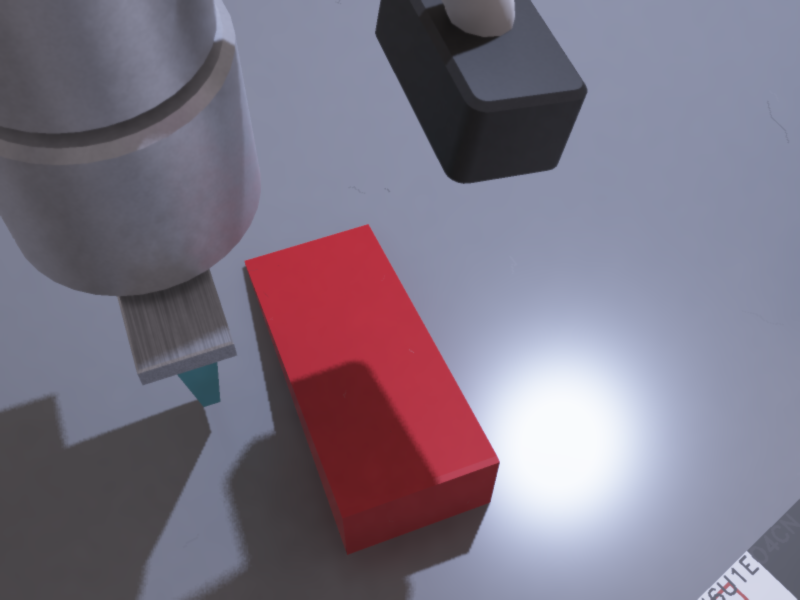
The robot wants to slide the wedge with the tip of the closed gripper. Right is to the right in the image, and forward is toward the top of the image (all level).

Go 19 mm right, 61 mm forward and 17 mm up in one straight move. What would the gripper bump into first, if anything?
Nothing
